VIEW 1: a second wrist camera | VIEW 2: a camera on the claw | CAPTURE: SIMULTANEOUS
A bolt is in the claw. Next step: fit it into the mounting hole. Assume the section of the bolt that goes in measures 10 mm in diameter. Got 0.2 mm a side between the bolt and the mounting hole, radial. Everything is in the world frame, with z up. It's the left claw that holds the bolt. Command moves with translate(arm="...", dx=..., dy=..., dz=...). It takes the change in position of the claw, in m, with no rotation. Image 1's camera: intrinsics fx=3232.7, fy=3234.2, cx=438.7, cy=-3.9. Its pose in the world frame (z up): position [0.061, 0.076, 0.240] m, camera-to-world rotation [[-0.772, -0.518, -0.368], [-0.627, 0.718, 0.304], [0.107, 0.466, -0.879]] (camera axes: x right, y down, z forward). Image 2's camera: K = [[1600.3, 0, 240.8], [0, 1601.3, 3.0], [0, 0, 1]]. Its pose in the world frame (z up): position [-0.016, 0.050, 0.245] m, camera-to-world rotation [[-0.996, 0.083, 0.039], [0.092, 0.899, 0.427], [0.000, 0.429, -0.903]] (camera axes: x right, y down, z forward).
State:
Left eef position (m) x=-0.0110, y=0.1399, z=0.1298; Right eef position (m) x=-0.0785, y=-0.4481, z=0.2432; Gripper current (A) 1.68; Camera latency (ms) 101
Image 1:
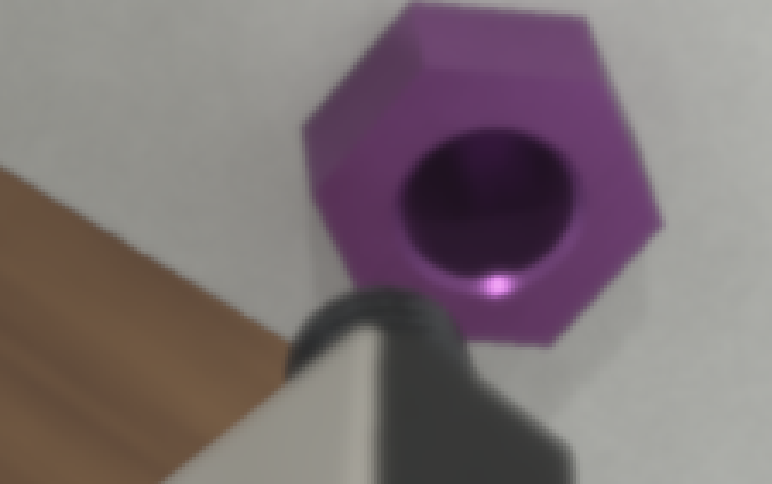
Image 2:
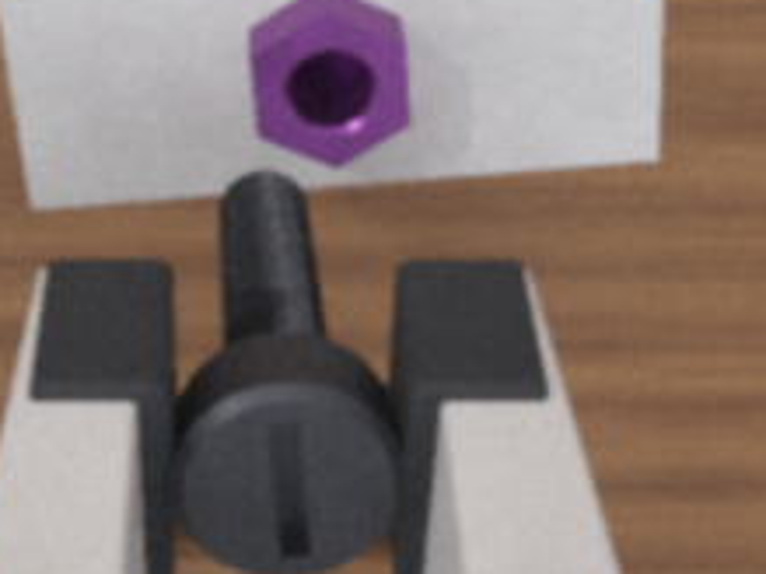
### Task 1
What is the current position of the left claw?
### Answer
x=-0.0110, y=0.1399, z=0.1298
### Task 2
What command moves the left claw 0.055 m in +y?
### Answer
translate(arm="left", dx=0.0000, dy=0.0550, dz=0.0000)
